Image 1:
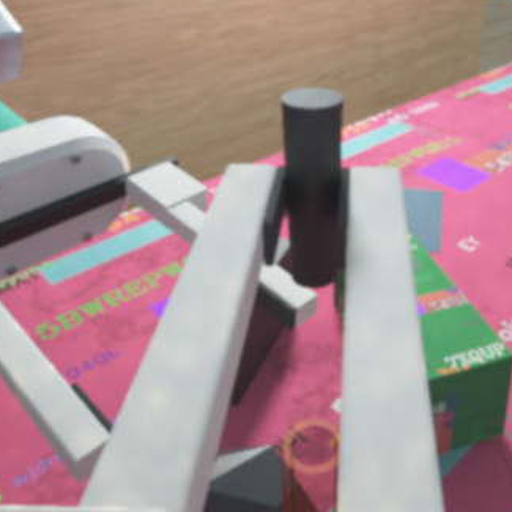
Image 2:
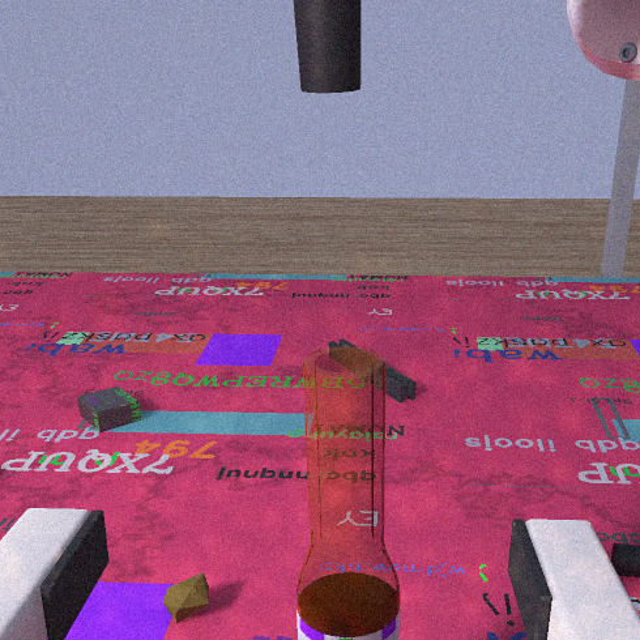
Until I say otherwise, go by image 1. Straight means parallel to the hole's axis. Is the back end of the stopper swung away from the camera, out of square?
Yes
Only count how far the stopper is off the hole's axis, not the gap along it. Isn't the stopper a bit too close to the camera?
No
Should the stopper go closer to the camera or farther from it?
Closer
